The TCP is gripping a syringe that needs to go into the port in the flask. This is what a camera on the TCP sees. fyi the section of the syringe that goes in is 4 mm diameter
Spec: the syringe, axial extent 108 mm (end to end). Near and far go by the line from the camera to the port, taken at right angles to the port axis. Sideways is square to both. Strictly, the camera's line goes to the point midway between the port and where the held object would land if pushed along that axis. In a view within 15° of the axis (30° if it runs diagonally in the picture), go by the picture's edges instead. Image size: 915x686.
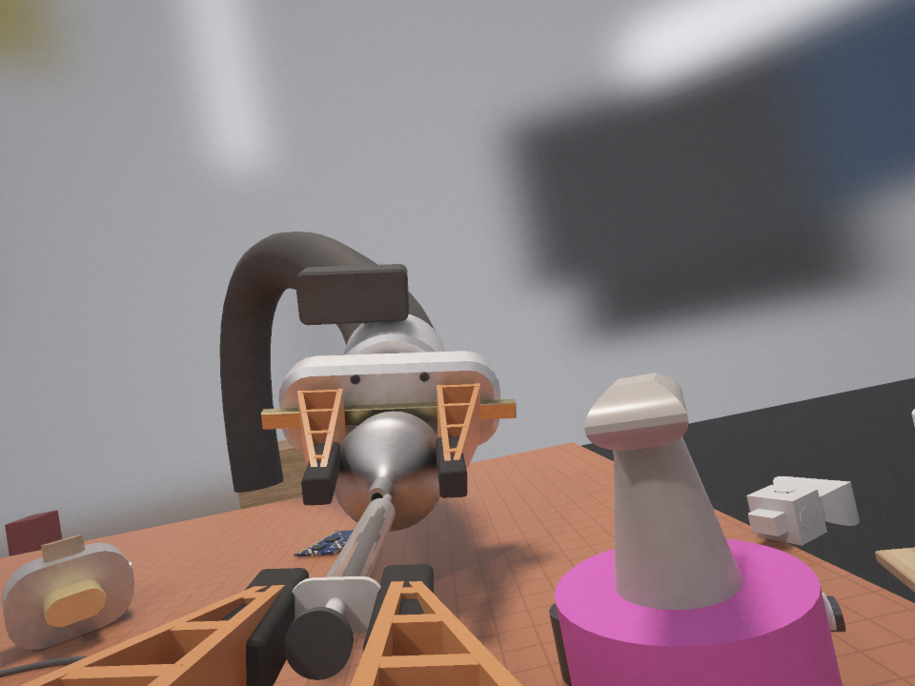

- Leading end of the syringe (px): (387, 498)
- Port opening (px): (377, 498)
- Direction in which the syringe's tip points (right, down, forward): [-0.02, 0.06, 1.00]
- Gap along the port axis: 0.4 mm
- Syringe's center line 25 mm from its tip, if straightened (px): (379, 519)
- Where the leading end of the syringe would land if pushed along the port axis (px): (387, 498)

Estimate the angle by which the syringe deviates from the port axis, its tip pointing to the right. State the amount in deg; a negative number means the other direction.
1

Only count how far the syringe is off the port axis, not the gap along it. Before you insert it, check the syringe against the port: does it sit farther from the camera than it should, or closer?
Closer

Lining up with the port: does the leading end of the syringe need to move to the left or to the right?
Left

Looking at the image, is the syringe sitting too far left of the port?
No

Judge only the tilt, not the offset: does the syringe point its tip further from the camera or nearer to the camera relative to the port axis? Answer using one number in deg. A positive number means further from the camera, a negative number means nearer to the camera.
2

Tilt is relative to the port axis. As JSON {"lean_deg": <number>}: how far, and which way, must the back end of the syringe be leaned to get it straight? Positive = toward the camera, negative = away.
{"lean_deg": -2}
